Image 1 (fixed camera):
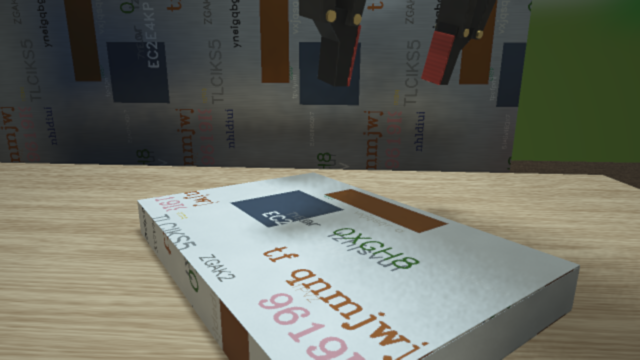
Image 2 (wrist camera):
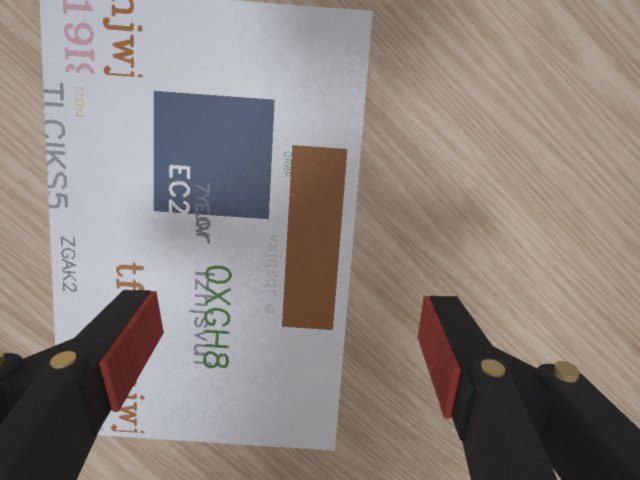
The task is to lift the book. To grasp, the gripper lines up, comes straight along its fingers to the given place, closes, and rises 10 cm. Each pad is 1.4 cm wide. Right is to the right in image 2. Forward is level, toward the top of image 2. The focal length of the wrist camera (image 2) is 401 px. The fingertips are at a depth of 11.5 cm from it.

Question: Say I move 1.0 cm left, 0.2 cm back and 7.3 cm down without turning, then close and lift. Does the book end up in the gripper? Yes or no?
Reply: No

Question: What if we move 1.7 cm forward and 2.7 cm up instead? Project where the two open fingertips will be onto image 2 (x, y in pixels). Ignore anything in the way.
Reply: (104, 279) and (454, 286)

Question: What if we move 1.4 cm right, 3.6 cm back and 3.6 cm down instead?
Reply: (239, 367) and (429, 371)

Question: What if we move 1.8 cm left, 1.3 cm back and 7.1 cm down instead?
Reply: (183, 286) and (342, 289)

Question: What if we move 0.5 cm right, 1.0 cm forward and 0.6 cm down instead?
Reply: (184, 274) and (435, 279)

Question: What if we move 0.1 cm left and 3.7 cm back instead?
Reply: (165, 428) and (411, 433)

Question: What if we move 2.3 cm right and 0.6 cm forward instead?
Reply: (241, 292) and (502, 297)

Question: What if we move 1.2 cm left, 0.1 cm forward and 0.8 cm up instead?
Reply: (106, 319) and (383, 324)

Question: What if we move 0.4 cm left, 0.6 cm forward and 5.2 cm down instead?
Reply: (200, 254) and (380, 258)
